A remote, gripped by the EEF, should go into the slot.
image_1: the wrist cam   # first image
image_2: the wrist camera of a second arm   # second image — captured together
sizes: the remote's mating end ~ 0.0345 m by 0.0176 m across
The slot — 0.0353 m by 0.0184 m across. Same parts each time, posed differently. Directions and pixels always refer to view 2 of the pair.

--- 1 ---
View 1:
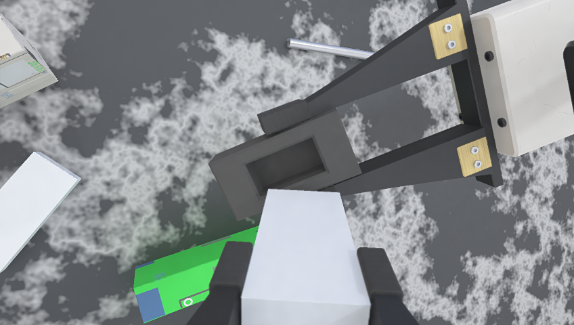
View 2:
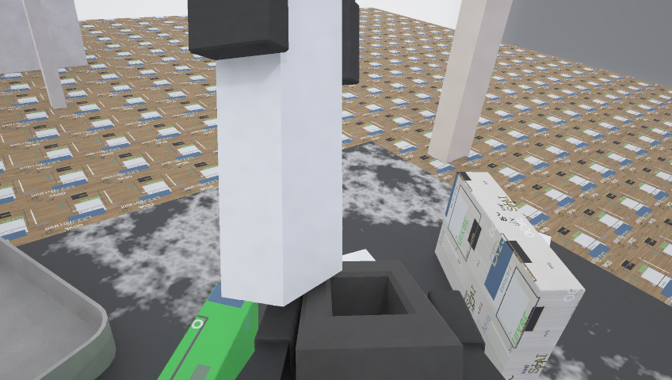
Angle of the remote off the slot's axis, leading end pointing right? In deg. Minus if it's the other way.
-1
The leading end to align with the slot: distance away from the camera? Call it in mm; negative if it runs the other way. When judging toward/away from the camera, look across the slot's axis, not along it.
0.5
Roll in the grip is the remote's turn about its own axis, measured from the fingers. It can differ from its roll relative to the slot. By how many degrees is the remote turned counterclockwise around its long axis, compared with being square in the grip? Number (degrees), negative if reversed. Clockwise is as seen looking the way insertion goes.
-1
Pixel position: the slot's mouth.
[364, 289]
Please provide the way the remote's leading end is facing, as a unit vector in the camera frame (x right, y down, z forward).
[0.00, 1.00, 0.07]
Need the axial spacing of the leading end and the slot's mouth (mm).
2.7 mm

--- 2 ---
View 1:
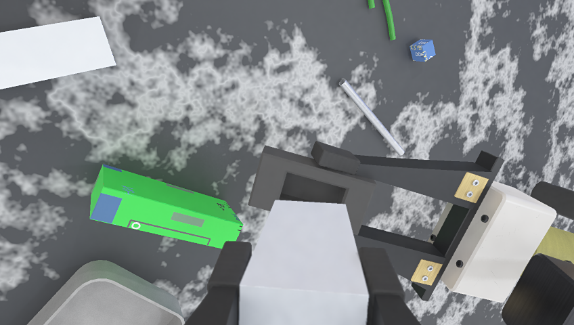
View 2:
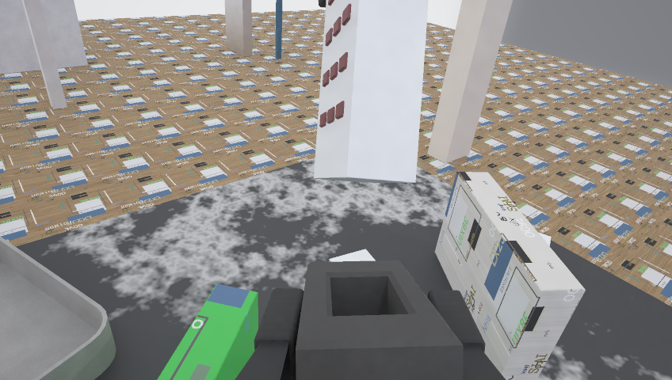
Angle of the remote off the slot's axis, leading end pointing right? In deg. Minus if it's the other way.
-5
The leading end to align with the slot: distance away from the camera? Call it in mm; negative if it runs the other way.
-2.0
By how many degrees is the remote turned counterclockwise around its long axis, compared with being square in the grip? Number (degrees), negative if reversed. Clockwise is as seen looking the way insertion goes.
0
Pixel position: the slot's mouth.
[364, 289]
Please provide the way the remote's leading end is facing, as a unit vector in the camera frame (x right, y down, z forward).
[-0.07, 1.00, 0.00]
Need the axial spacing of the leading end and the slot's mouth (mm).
30.2 mm
